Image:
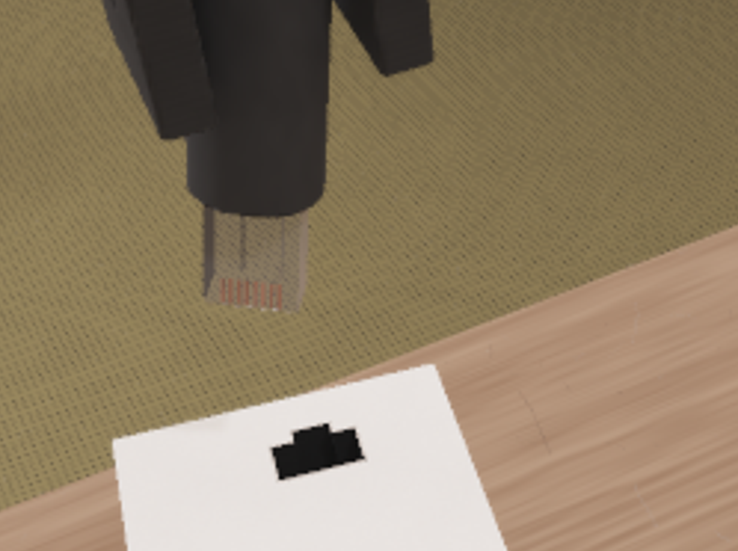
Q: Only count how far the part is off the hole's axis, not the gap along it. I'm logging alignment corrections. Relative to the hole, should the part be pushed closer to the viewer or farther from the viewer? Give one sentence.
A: It should be pushed farther from the viewer.
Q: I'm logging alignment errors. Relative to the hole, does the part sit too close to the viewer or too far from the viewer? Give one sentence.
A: It sits too close to the viewer.
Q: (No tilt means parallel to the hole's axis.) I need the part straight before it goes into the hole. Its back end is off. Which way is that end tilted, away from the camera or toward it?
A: Away from the camera.
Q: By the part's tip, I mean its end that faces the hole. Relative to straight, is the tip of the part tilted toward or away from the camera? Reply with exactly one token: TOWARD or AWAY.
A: TOWARD
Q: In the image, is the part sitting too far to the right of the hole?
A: No
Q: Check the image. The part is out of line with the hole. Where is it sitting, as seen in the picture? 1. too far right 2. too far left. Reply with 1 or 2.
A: 2
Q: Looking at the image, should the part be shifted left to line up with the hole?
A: No
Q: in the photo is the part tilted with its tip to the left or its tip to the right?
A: left
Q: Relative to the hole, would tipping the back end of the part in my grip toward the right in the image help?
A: No
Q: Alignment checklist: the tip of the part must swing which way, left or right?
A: right
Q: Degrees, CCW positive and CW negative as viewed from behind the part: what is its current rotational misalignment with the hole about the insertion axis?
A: -19°
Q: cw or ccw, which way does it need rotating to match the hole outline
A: ccw
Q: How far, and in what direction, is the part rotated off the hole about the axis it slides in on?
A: 19 degrees clockwise
